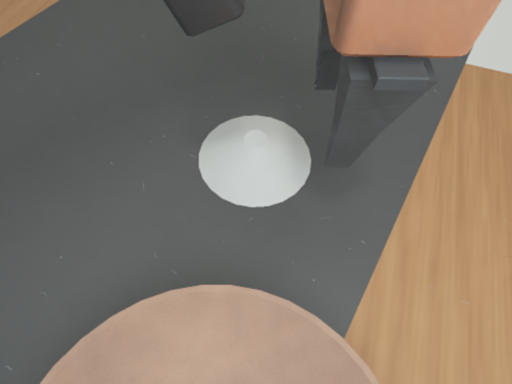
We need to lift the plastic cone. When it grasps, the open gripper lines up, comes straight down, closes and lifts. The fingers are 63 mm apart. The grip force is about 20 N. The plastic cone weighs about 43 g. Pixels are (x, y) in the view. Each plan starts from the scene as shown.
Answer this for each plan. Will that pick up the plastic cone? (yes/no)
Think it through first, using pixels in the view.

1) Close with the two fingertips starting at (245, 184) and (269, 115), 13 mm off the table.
Way in: clear.
The fingers overlap it by 9 mm from their tips.
They meet a corner or a slope.
That's too steep for friction to hold.
Answer: no

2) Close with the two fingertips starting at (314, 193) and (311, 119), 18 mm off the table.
Way in: clear.
Between the pads: nothing. They close 12 mm short of it.
Answer: no
